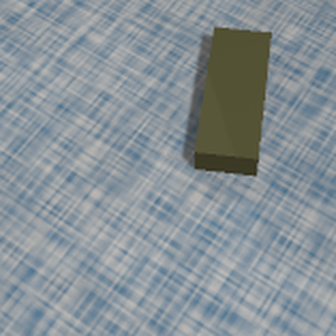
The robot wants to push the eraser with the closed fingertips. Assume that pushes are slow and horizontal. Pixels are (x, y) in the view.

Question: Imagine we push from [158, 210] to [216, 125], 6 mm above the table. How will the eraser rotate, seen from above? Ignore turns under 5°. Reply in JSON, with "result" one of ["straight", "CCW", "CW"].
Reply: {"result": "straight"}
